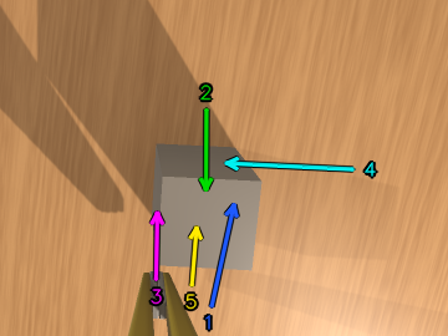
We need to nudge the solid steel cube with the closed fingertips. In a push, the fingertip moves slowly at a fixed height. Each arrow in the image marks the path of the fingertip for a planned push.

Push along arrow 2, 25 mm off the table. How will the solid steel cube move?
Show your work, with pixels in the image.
The push goes from (206, 109) to (206, 189).
In the image, it goes mostly down.
The center of mass is at (199, 201). Projected to the push's height, it's at (204, 215).
The push's line passes through the center of mass.
Pushing down, through the center of mass, slides it with almost no turn.
Answer: It slides along with almost no turn.
